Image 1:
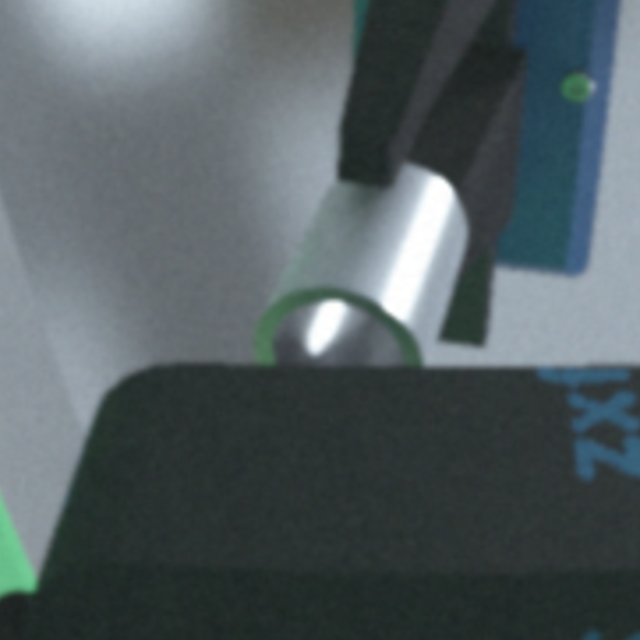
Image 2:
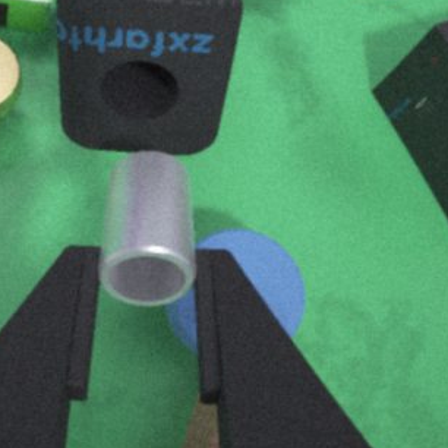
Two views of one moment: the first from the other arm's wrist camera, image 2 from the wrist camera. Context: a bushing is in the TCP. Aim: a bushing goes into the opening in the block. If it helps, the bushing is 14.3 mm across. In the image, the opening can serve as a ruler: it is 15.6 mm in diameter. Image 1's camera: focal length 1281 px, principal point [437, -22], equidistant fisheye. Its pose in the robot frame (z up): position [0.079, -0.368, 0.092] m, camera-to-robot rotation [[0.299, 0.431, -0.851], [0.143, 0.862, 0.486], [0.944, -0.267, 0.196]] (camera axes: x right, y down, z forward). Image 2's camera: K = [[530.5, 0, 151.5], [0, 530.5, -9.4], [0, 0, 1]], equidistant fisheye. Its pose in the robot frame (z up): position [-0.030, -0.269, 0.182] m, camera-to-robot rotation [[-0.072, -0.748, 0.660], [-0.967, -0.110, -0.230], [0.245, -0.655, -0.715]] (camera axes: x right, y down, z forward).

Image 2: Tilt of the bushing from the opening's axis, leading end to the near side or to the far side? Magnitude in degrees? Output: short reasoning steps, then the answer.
Leading end at [149, 182]
20 mm back along its center line: [147, 268]
If it were straight, that would be at [146, 280]
The difference has a component of 10.6 px to the near side
At about 3.06 px/mm, that's 10.6 / 3.06 = 3.5 mm
Its tail end leans asin(3.5 / 20) = 10° that way, so its leading end points to the far side
=> Far side, 10°
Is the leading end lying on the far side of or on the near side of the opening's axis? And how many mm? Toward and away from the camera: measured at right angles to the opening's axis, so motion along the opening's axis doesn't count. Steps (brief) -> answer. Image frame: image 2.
Image 2: leading end at [149, 182], opening at [139, 91]
Image 1: leading end at [337, 359], opening at [396, 542]
Let g be the gap along the axis, d the offset away from image 2's camera, and s the offset to the right in image 2
s ≈ 2.5 mm
In image 2 it looks 16.1 mm out along the axis: 0.66 g + 0.75 d - 0.01 s = 16.1
In image 1 it looks -5.3 mm across the axis (right is positive): -1.0 d - 0.01 s = -5.3
Solving: g = 18.4 mm, d = 5.3 mm
=> Far side, 5.3 mm
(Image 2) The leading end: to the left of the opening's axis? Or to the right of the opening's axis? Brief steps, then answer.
Leading end at [149, 182], opening at [139, 91]
Gap along the axis ≈ 18.4 mm
Pushed straight in, it lands at [151, 111]
Its miss has a component of 12.8 px right
Scale that way ≈ 5.03 px/mm
Offset = 12.8 / 5.03 = 2.5 mm
=> Right
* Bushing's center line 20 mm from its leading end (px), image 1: [388, 235]
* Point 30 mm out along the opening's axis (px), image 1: [405, 306]
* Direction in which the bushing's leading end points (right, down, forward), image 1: [-0.17, 0.33, -0.93]
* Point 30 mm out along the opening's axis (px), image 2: [132, 217]
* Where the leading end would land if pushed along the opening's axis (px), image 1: [321, 514]
